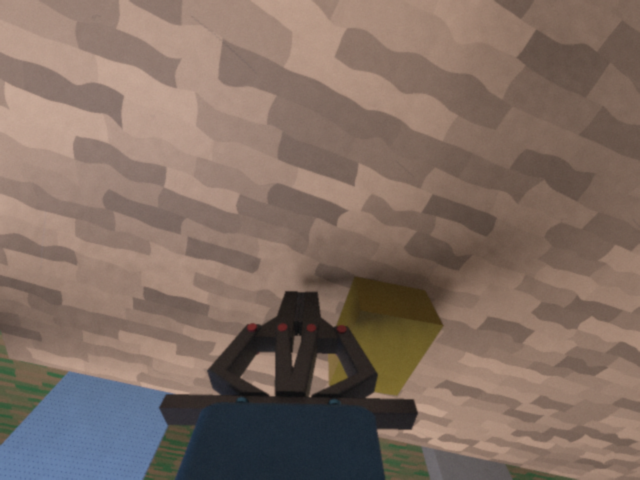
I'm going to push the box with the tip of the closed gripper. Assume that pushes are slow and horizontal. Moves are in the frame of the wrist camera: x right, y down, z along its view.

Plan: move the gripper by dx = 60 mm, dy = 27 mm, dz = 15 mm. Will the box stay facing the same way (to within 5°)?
No
